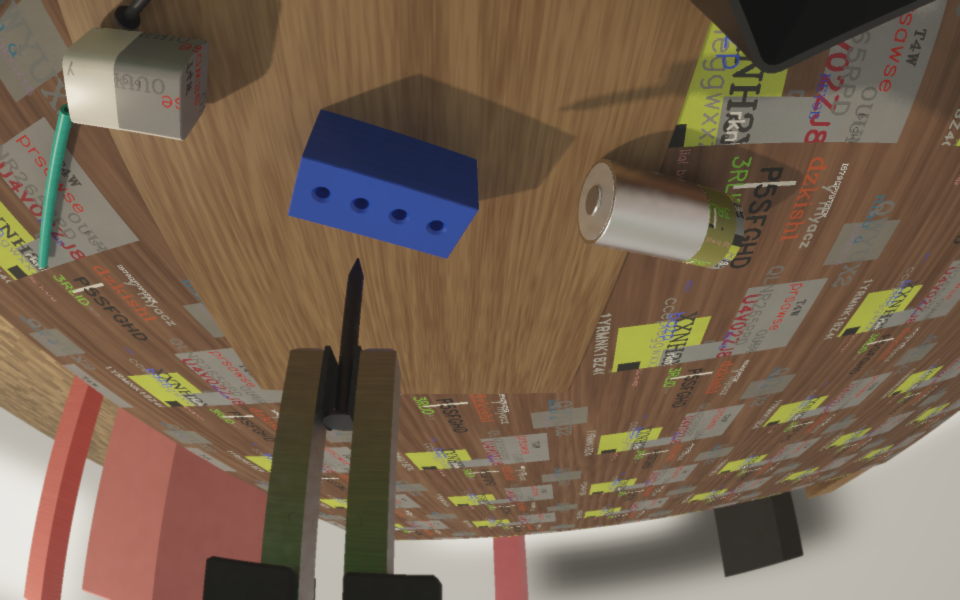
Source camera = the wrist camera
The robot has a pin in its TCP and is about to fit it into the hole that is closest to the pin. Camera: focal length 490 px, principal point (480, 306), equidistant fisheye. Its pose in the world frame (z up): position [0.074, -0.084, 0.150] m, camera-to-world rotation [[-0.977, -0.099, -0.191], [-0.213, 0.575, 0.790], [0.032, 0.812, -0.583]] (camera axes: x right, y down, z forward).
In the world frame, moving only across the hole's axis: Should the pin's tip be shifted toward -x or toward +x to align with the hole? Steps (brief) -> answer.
Move to the right ≈ -2.1 mm, along [-1.00, 0.10, 0.00]
Move further from the camera ≈ -0.9 mm, along [0.10, 1.00, 0.00]
x: -2.1 × -1.0 + -0.9 × 0.1 = 2.0 mm
Answer: +x
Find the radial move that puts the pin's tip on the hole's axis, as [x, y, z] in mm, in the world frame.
[2.1, -1.1, 0.0]
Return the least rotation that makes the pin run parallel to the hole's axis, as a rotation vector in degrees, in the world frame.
[-1, 2, 0]
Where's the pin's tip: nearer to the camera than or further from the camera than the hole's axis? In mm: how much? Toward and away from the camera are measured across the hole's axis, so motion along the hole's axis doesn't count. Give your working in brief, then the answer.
Tip at (358, 258), hole at (360, 205)
Gap along the axis ≈ 22.5 mm
Pushed straight in, it lands at (366, 208)
Its miss has a component of 1.8 px further from the camera
Scale that way ≈ 2.14 px/mm
Offset = 1.8 / 2.14 = 0.8 mm
Answer: 0.8 mm further
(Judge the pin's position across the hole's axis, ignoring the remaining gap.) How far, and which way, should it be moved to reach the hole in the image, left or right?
2.1 mm left
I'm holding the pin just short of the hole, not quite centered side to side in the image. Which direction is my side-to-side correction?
Leftward.
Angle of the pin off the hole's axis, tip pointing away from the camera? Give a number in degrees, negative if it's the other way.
1
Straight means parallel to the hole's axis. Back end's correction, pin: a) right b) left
b
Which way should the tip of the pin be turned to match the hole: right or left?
Right
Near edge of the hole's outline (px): (362, 200)
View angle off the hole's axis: 44 degrees
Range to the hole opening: 16.7 cm
